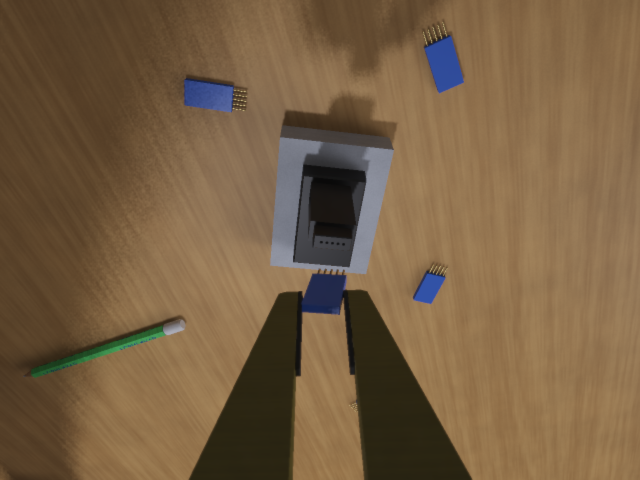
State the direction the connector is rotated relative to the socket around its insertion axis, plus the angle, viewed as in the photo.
counterclockwise, 8°
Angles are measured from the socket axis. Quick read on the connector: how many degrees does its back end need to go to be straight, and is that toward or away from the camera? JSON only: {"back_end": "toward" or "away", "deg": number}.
{"back_end": "away", "deg": 13}
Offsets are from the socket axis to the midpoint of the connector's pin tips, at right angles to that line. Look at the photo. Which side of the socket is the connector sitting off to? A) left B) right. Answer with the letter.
A
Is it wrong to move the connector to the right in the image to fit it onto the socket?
No
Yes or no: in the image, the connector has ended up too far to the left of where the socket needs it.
Yes
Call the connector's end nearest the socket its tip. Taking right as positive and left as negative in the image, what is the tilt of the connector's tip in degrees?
8°
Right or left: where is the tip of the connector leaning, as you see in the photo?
right
